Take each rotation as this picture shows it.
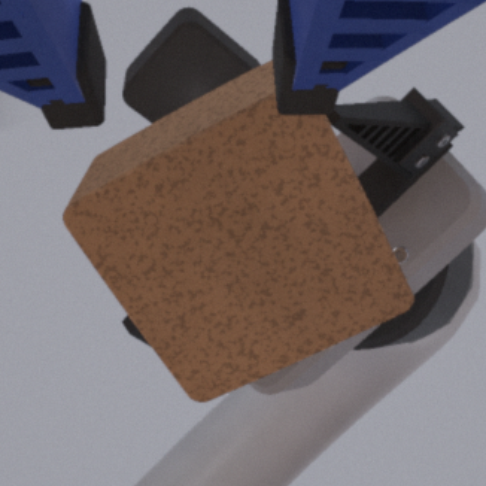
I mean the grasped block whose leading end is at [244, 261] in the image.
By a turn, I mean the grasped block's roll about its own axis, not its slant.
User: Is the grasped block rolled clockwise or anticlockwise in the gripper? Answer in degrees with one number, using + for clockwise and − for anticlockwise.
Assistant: 19
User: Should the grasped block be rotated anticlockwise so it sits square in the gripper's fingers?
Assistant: yes
